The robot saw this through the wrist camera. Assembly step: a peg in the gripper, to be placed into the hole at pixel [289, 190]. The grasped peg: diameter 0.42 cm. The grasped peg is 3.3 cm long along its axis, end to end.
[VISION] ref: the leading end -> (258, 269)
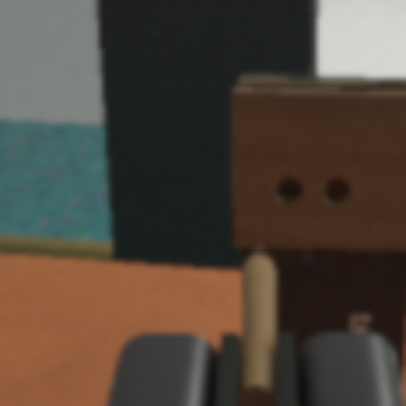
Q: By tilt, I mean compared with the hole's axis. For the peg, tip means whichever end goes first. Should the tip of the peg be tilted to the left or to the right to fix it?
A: The tip should be tilted to the right.

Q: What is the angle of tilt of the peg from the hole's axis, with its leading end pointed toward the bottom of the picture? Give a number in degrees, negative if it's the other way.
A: -8

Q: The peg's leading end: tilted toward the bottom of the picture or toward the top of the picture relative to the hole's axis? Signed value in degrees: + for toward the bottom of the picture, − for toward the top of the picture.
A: -8

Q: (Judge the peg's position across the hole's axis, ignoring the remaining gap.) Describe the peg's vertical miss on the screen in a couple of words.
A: Too far up

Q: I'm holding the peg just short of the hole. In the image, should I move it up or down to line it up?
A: down

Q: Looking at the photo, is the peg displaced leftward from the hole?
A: Yes

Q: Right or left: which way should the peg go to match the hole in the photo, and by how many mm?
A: Right, 2 mm
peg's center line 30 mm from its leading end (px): (256, 386)

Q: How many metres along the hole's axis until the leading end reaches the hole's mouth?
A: Can't tell exactly from nearly end-on: roughly 0.059 to 0.080 m. A look from the side would help.
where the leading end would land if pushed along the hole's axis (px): (281, 166)
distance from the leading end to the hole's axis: 0.005 m
